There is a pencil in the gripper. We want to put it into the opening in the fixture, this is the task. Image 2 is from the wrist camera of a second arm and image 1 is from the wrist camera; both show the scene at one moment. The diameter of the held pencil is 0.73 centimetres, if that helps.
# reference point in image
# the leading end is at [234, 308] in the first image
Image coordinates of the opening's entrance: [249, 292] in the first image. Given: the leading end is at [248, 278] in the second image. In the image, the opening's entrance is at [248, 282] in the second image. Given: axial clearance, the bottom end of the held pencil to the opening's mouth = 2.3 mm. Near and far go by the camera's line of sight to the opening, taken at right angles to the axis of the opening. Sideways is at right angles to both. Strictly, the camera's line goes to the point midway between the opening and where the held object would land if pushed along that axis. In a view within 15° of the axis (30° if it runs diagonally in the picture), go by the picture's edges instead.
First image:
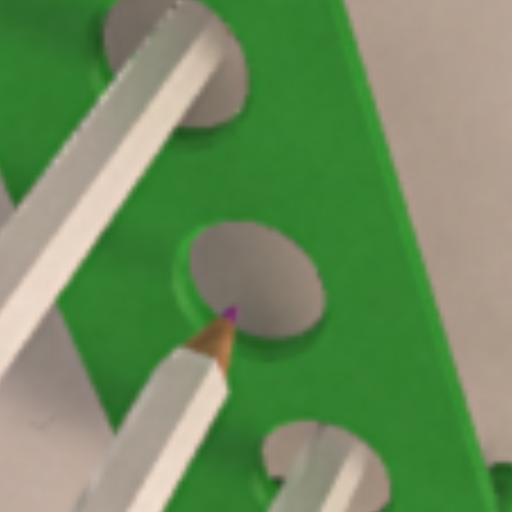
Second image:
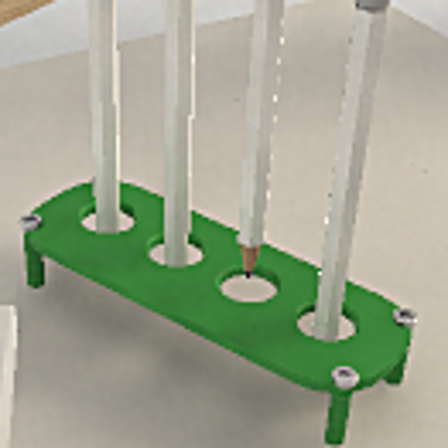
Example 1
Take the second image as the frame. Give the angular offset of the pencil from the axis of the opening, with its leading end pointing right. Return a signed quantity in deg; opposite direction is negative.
-0.1

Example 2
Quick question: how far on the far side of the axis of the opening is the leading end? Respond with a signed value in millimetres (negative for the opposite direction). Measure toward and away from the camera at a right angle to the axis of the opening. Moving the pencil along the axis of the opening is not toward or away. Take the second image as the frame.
-1.1
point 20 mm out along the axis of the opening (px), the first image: [182, 407]
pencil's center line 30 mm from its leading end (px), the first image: [127, 491]
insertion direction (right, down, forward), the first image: [0.30, -0.69, 0.66]
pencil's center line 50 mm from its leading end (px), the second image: [262, 102]
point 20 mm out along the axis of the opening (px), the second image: [253, 218]
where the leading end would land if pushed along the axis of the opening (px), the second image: [247, 285]
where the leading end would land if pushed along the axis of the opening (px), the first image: [241, 295]

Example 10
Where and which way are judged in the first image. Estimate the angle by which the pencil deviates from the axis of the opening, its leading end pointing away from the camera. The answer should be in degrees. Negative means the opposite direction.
-0.1
